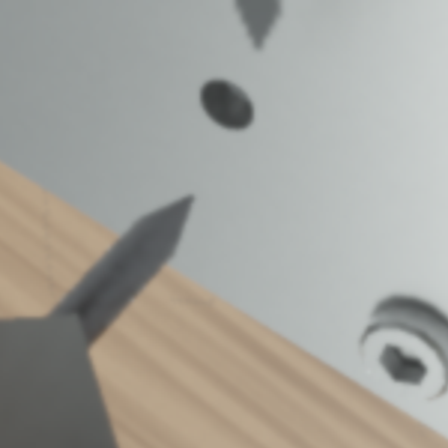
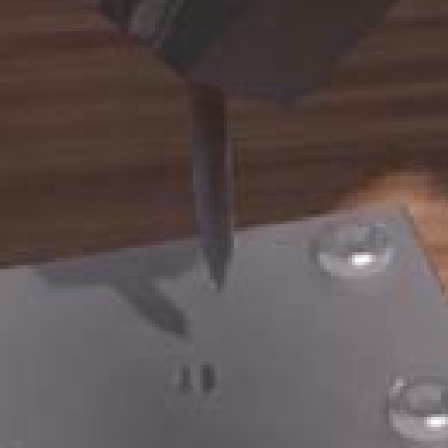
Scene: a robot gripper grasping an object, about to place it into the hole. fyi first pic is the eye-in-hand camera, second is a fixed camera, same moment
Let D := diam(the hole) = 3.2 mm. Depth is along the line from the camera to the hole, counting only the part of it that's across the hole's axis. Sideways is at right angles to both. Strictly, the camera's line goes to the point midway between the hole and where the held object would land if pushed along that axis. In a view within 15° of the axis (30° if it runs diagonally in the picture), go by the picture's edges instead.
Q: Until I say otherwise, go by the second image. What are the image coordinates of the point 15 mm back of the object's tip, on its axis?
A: (208, 110)
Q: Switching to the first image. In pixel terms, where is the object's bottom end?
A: (191, 197)
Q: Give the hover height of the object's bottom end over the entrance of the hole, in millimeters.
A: 7.2 mm
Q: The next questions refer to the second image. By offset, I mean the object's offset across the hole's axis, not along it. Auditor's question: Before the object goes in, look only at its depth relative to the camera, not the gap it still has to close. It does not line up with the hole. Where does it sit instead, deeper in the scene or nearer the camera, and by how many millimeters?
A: Deeper in the scene, 0.9 mm
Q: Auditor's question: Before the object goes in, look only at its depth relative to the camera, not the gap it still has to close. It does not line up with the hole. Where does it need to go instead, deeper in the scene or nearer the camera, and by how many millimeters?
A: Nearer the camera, 0.9 mm
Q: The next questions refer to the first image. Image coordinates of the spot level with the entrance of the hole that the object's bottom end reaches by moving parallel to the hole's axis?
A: (258, 115)
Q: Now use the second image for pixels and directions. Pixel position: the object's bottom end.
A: (219, 290)
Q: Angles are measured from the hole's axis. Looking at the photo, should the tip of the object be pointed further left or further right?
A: It should be pointed further left.
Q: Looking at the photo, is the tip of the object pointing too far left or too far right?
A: It's pointing too far right.
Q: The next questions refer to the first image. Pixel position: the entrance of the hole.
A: (226, 104)
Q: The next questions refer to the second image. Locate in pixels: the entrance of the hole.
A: (197, 378)
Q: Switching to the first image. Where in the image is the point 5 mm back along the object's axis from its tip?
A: (142, 250)
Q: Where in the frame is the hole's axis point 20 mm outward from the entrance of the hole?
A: (28, 342)
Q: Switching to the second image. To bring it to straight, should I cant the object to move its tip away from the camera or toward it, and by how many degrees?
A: Tip away from the camera, 4.0°
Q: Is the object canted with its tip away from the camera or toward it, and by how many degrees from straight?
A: Tip toward the camera, 4.0°
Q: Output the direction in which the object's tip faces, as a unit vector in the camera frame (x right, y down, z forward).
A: [0.01, 0.85, 0.53]
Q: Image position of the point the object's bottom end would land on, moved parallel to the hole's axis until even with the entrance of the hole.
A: (220, 369)
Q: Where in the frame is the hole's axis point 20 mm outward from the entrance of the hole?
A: (195, 153)
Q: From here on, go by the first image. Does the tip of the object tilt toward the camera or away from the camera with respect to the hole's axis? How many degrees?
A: Away, 4.1 deg
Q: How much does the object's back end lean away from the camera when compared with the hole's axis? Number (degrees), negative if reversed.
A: -4.1
